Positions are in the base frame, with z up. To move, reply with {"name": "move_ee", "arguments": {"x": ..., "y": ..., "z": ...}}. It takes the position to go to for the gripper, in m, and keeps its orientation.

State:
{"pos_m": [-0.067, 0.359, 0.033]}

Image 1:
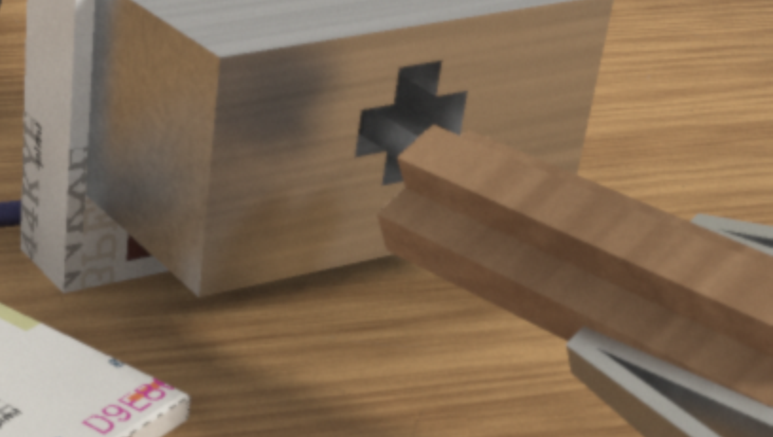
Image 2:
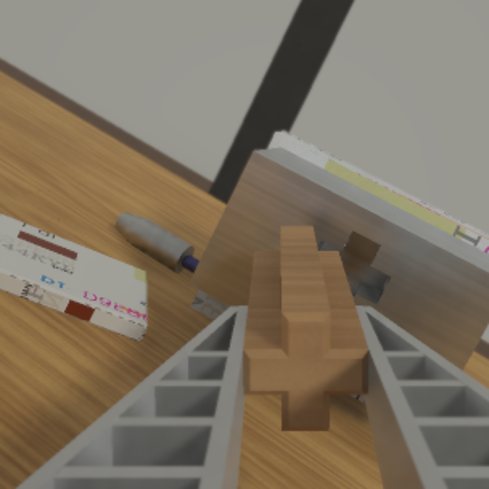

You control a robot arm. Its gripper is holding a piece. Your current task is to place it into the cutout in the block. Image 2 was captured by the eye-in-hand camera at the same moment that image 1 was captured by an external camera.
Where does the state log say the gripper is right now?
[-0.067, 0.359, 0.033]

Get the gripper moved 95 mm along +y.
{"name": "move_ee", "arguments": {"x": -0.067, "y": 0.454, "z": 0.033}}
